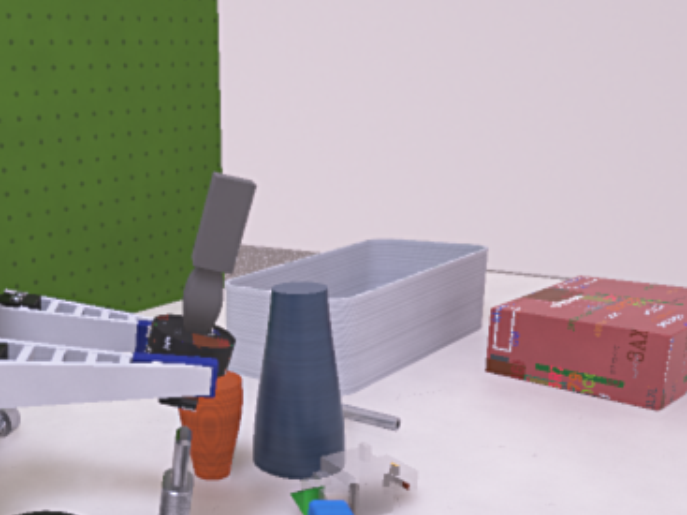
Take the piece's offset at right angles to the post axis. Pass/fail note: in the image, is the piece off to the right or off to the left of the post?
Off to the left

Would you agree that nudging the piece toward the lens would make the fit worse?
No

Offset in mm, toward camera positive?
-10.9 mm

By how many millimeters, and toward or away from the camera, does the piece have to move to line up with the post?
10.9 mm toward the camera.

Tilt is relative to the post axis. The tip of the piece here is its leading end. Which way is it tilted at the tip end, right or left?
left
